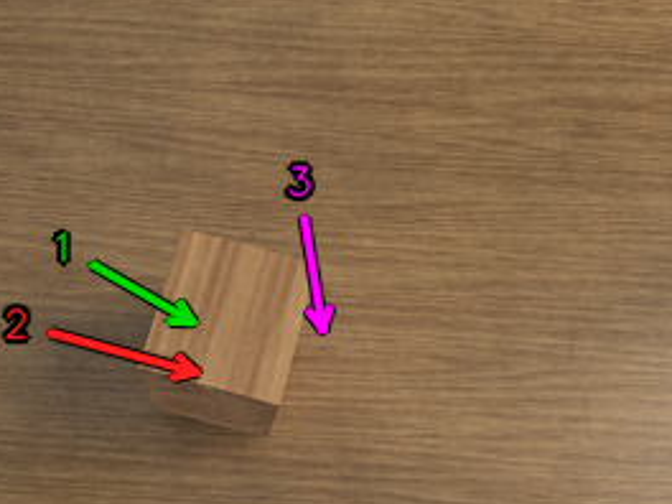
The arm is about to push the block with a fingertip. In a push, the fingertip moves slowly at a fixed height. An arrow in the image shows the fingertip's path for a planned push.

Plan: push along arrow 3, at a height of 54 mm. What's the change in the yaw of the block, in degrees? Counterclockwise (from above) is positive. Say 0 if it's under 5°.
-41
